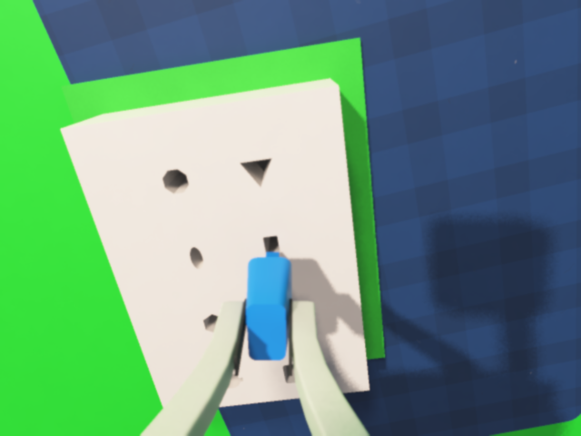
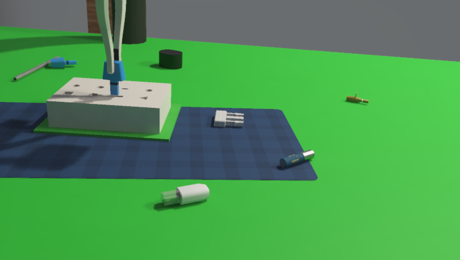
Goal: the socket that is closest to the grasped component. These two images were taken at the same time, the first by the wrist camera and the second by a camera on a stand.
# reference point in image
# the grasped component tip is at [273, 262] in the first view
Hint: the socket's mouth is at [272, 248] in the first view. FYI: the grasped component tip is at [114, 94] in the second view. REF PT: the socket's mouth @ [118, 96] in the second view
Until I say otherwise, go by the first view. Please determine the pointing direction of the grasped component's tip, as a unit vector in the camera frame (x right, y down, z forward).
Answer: [0.00, -0.38, 0.92]

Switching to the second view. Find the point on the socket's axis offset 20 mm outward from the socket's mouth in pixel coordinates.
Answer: [118, 80]

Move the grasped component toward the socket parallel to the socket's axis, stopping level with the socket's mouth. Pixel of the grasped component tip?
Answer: [114, 95]

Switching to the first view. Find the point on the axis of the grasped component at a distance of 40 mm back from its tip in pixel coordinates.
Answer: [266, 331]

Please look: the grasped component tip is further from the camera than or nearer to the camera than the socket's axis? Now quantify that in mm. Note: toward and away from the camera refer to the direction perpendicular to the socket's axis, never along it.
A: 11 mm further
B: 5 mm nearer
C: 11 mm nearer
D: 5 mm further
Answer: D

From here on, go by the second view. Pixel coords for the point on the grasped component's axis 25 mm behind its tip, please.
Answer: [114, 74]

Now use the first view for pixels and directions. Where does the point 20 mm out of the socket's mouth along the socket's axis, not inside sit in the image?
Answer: [269, 275]

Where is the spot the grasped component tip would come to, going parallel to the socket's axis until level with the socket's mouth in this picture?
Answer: [273, 259]

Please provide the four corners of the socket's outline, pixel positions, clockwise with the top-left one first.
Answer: [262, 237], [277, 235], [281, 258], [267, 260]

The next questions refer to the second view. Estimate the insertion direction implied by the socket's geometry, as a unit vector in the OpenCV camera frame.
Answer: [-0.06, 0.92, 0.40]
